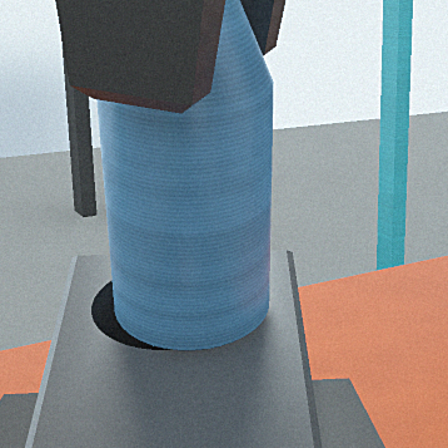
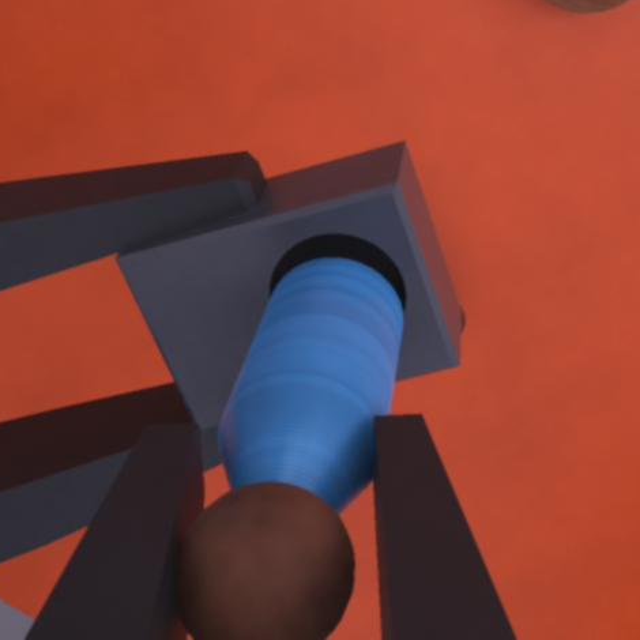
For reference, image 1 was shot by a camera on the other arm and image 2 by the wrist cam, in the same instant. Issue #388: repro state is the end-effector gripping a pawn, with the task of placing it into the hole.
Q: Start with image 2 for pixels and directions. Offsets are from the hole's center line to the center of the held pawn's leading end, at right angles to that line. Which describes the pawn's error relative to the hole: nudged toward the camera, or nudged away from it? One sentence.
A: It's nudged away from the camera.
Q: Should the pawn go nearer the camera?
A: Yes
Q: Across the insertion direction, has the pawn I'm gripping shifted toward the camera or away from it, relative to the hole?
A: It has shifted away from the camera.
